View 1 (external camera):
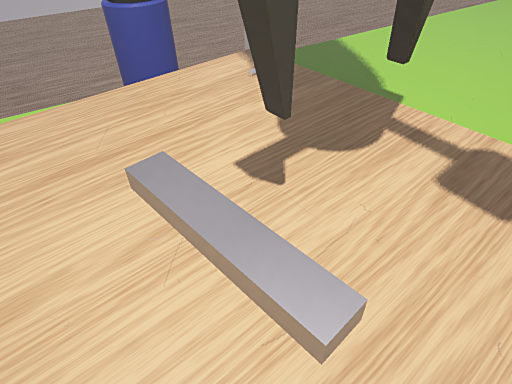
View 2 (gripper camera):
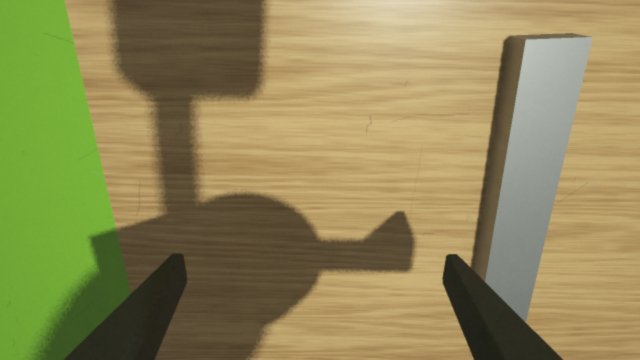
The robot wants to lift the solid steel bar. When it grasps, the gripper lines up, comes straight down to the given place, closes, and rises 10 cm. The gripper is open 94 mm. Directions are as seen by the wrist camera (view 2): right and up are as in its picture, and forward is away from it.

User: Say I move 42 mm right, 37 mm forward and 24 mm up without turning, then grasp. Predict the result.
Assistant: A finger hits the solid steel bar on the way in.

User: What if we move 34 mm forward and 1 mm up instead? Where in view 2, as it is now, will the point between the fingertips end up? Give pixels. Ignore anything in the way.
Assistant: (316, 249)

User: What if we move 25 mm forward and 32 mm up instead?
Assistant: (315, 178)
